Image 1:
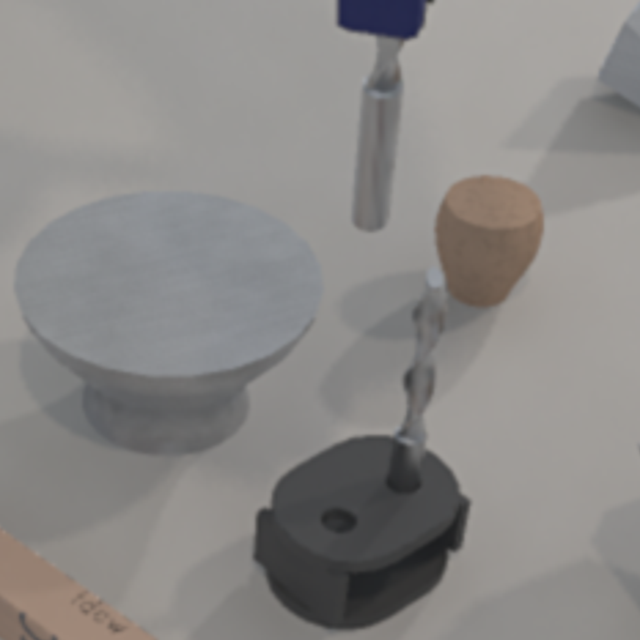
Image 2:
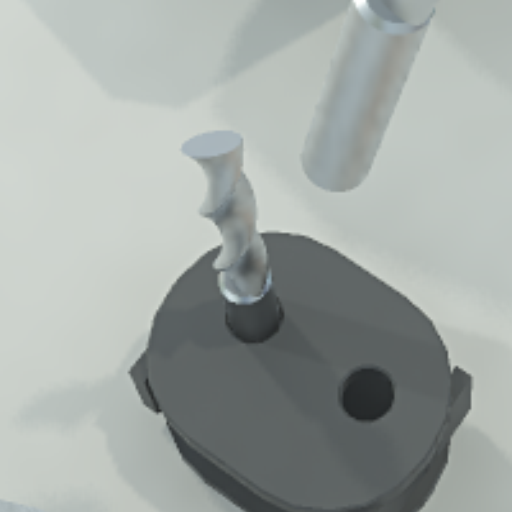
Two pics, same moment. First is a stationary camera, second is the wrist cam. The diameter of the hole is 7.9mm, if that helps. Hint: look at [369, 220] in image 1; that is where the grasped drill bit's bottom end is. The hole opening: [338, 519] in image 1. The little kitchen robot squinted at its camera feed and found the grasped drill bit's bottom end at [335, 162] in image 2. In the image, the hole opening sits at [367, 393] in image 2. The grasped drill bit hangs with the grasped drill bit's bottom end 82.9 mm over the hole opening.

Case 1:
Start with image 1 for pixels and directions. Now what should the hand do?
Swing the grasped drill bit's rear end 12° away from the camera, pivoting on its leading end. Shift the grasped drill bit 1 mm right and 1 mm towards the camera. Then slide it straight in.
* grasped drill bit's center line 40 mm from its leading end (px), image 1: [385, 64]
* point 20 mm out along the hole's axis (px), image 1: [346, 456]
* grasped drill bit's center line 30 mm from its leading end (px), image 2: [385, 26]
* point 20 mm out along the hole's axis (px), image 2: [362, 348]
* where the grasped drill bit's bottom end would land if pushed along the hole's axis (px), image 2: [362, 400]
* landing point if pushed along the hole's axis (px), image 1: [335, 516]

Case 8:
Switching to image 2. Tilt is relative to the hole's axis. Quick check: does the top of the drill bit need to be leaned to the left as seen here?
Yes.

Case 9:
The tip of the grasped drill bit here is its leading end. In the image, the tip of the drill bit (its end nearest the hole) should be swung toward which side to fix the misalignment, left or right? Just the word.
right
